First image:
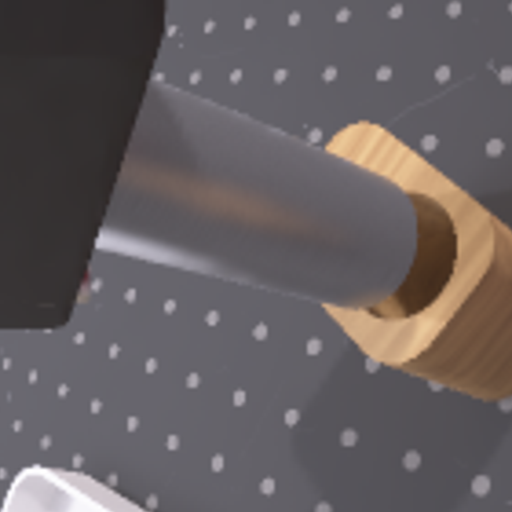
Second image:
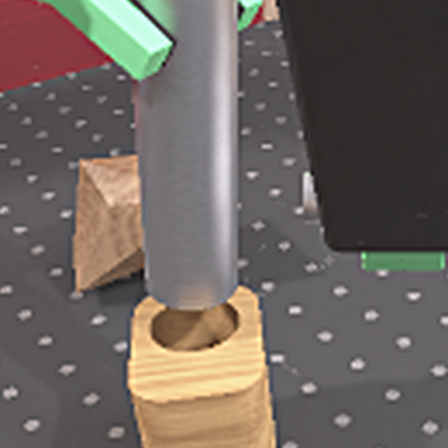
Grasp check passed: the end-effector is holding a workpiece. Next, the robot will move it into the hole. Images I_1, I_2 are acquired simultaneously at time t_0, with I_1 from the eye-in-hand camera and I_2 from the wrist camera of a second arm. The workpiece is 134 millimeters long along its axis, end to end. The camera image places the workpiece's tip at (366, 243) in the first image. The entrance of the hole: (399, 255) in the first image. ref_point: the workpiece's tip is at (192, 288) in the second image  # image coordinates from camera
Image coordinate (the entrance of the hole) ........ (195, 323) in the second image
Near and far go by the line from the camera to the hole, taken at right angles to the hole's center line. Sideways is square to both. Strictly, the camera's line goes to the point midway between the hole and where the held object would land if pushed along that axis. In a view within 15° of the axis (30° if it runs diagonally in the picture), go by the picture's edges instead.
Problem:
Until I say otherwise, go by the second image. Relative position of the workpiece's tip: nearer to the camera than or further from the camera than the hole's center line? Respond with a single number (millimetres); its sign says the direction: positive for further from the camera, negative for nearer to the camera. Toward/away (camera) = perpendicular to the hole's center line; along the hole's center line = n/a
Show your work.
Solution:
The second image: tip at (192, 288), hole at (195, 323)
The first image: tip at (366, 243), hole at (399, 255)
Let g be the gap along the axis, d the offset away from the second image's camera, and s the offset to the right in the second image
s ≈ 1.3 mm
In the second image it looks 11.9 mm out along the axis: 0.81 g + 0.59 d = 11.9
In the first image it looks 7.7 mm out along the axis: 0.55 g - 0.83 d + 0.08 s = 7.7
Solving: g = 14.4 mm, d = 0.4 mm
Answer: 0.4

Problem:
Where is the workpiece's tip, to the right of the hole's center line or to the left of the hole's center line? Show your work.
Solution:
Tip at (192, 288), hole at (195, 323)
Gap along the axis ≈ 14.5 mm
Pushed straight in, it lands at (198, 322)
Its miss has a component of 3.9 px to the right
Scale that way ≈ 2.98 px/mm
Offset = 3.9 / 2.98 = 1.3 mm
Answer: Right

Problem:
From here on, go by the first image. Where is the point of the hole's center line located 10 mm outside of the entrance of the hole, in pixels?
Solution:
(378, 243)

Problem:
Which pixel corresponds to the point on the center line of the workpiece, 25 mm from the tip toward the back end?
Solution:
(293, 218)

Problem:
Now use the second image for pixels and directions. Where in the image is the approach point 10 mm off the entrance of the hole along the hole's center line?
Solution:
(190, 300)

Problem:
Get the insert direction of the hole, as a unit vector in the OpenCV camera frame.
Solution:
[0.01, 0.80, 0.59]

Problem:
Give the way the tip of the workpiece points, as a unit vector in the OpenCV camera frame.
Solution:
[-0.10, 0.80, 0.59]

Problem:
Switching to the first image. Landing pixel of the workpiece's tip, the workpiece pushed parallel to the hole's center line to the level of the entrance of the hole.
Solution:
(397, 260)

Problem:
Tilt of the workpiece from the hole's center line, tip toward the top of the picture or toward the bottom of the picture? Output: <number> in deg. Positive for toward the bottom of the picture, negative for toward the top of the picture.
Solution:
-6

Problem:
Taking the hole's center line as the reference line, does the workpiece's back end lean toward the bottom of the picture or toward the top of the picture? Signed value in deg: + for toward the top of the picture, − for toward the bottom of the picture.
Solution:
-6
